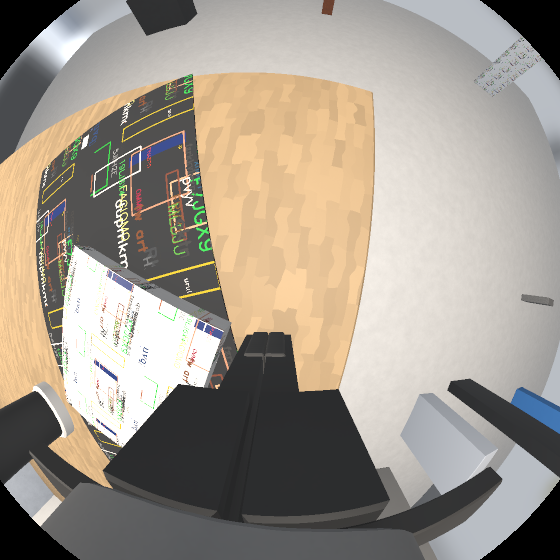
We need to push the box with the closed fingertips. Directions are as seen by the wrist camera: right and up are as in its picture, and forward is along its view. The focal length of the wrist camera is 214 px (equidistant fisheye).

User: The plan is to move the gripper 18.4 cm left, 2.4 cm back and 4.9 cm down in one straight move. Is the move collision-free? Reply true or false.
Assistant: false
